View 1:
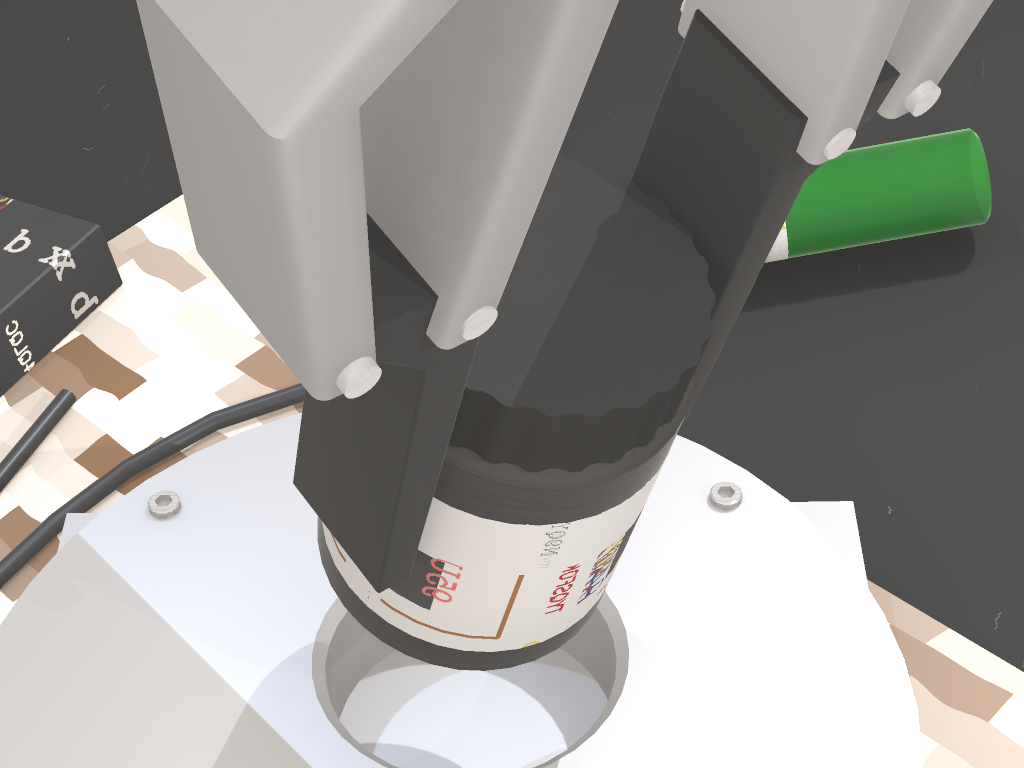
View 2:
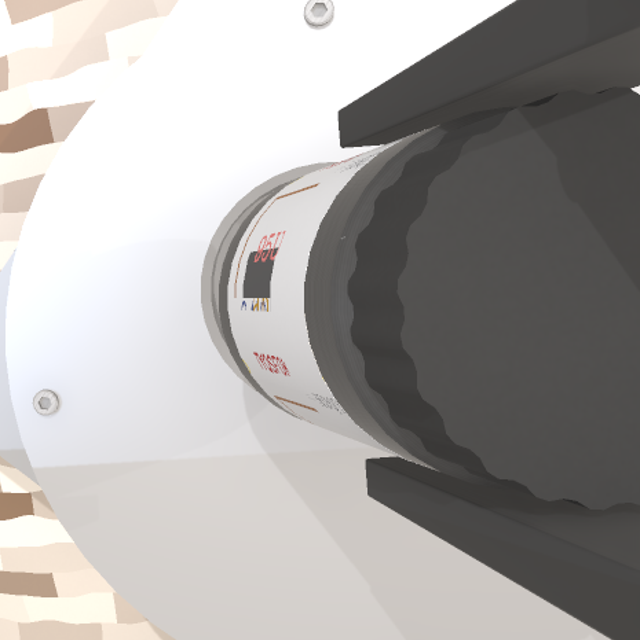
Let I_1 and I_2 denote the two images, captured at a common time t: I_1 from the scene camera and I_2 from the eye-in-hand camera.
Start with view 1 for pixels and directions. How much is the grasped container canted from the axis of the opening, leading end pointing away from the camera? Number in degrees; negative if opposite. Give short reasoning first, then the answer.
Leading end at (463, 544)
50 mm back along its center line: (528, 345)
If it were straight, that would be at (446, 284)
The difference has a component of 52.6 px closer to the camera
At about 4.9 px/mm, that's 52.6 / 4.9 = 10.7 mm
Its back end leans asin(10.7 / 50) = 12° that way, so its leading end points farther from the camera
So: +12
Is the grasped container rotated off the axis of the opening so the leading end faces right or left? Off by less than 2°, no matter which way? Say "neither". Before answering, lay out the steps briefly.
Leading end at (463, 544)
50 mm back along its center line: (528, 345)
If it were straight, that would be at (446, 284)
The difference has a component of 77.2 px right
At about 7.63 px/mm, that's 77.2 / 7.63 = 10.1 mm
Its back end leans asin(10.1 / 50) = 12° that way, so its leading end points left
So: left
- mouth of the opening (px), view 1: (470, 652)
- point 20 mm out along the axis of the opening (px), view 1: (464, 567)
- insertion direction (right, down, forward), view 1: [0.03, 0.74, 0.67]
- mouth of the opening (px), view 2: (331, 289)
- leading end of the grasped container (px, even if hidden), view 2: (344, 298)
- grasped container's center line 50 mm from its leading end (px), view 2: (522, 298)
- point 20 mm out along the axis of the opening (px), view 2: (341, 296)
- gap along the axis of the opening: 25.1 mm
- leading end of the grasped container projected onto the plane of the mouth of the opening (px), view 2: (331, 289)
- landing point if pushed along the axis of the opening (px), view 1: (470, 653)
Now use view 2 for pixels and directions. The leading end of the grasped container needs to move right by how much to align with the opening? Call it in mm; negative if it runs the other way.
0.0
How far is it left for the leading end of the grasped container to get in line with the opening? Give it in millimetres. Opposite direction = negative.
0.0
